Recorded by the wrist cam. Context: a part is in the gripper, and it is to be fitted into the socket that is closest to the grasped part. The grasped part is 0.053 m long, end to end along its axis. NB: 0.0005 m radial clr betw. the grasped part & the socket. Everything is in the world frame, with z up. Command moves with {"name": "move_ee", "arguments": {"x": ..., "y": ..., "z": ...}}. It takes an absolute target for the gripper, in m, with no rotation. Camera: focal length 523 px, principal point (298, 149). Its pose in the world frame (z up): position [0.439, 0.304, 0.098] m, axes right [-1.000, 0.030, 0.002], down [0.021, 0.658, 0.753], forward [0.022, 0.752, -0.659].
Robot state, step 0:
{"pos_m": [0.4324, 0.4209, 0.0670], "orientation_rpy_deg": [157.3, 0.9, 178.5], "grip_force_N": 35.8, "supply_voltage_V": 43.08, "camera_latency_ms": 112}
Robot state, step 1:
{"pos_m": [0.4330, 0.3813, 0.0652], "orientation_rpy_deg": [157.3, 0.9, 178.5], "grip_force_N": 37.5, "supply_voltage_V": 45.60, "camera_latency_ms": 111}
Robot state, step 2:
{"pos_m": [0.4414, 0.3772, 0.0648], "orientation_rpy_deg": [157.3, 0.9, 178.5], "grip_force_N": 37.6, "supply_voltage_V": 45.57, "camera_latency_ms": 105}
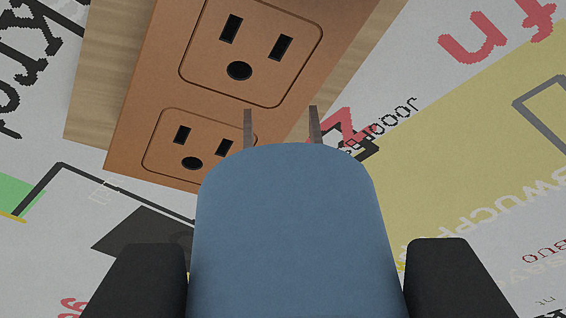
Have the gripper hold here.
{"name": "move_ee", "arguments": {"x": 0.4414, "y": 0.3772, "z": 0.0648}}
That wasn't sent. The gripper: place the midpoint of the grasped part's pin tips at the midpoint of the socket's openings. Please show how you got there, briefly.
Now at [0.4414, 0.3772, 0.0648]
Move by [0.0089, 0.0014, -0.0297]
x: 0.4414 + 0.0089 = 0.4503
y: 0.3772 + 0.0014 = 0.3786
z: 0.0648 - 0.0297 = 0.0351
Final answer: {"name": "move_ee", "arguments": {"x": 0.4503, "y": 0.3786, "z": 0.0351}}
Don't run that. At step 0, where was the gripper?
[0.4324, 0.4209, 0.0670]
